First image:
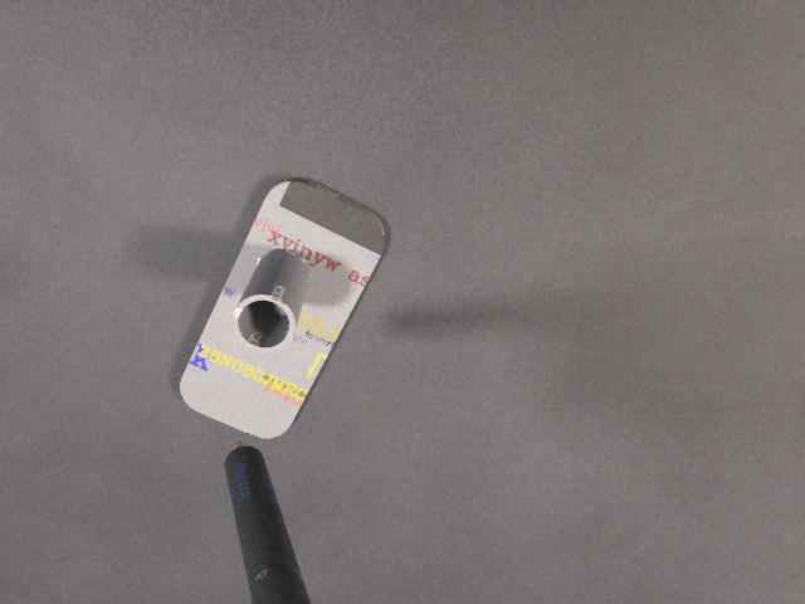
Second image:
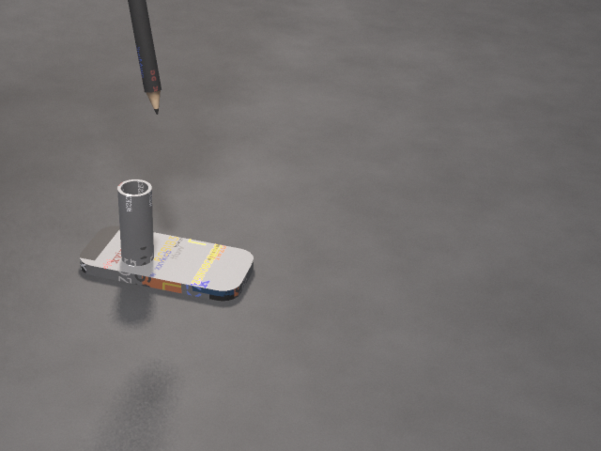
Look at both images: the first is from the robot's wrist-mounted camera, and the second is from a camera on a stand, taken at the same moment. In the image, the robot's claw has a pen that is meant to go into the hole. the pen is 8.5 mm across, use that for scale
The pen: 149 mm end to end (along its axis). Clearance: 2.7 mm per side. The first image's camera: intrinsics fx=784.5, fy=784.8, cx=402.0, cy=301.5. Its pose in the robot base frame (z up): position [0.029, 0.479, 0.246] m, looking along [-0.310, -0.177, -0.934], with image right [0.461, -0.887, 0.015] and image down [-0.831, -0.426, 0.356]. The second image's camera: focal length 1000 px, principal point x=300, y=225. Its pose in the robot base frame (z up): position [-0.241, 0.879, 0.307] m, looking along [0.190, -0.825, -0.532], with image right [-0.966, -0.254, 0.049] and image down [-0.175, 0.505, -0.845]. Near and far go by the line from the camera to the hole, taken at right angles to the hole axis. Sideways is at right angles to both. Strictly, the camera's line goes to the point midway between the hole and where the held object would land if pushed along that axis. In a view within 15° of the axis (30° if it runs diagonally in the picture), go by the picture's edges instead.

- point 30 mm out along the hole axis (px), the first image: x=244, y=373
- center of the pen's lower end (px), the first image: x=239, y=442
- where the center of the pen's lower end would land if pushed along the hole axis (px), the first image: x=265, y=366
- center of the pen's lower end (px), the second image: x=157, y=114
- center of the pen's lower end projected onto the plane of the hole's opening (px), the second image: x=159, y=186
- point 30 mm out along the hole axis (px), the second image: x=132, y=134
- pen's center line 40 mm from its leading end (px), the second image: x=142, y=32
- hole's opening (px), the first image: x=263, y=324
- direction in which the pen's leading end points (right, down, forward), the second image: [0.13, 0.94, 0.30]
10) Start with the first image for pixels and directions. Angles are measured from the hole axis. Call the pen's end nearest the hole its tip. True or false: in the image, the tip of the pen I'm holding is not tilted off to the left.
False
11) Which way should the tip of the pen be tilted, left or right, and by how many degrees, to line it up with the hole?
Right, 13 degrees
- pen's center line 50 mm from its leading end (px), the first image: x=269, y=558
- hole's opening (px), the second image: x=134, y=187
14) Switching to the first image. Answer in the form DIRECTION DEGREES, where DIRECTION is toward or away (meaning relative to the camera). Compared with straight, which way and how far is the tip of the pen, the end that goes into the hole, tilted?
away 13
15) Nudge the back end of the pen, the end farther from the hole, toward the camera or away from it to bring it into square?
Away from it
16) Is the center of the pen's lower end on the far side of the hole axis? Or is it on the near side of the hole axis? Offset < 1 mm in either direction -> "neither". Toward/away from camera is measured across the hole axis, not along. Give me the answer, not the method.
far side
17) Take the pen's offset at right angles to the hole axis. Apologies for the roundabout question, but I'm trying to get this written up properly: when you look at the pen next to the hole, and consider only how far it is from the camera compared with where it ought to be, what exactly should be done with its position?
Move it closer to the camera
